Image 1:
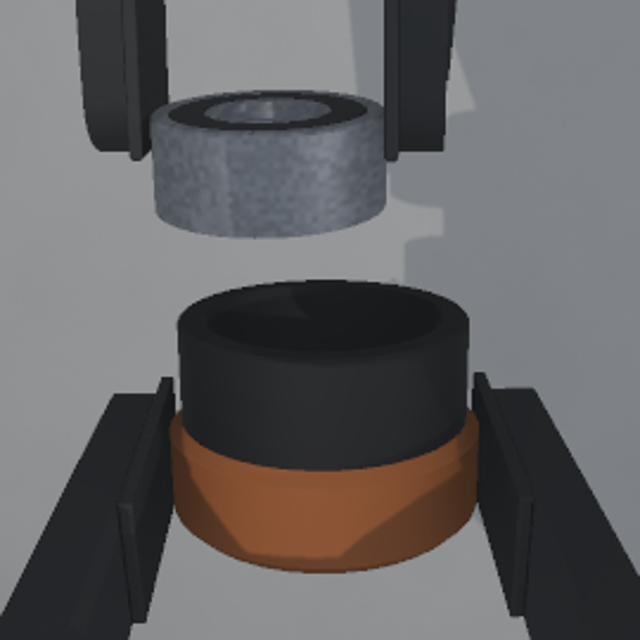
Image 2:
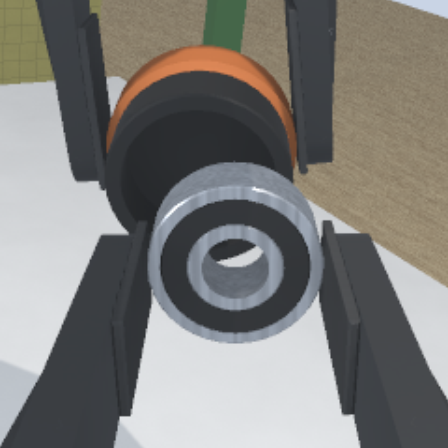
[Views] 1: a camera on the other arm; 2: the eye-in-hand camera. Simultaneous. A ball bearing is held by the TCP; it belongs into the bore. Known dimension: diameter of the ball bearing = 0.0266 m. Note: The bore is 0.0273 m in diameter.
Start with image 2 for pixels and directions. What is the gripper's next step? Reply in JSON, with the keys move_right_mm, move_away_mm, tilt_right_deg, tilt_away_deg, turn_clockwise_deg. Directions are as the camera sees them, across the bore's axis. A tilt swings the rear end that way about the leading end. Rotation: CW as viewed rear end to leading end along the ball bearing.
{"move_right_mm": -6.5, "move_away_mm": -3.8, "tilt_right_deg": 0, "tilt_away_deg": 7, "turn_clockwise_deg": 0}
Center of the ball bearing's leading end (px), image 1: (270, 202)
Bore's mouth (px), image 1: (323, 314)
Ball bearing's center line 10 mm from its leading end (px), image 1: (267, 117)
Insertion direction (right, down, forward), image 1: [0.00, 0.99, 0.16]
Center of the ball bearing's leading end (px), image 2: (235, 239)
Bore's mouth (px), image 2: (198, 183)
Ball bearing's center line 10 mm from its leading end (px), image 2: (235, 266)
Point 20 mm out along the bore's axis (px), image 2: (193, 243)
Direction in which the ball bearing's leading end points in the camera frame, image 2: [-0.03, -0.24, 0.97]
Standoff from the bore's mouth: 12.1 mm
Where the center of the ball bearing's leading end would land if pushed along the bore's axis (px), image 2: (235, 204)
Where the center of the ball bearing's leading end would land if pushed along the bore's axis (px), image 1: (272, 303)

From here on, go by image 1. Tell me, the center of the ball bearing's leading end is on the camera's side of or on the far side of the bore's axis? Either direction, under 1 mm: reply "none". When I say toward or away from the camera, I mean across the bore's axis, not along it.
Far side
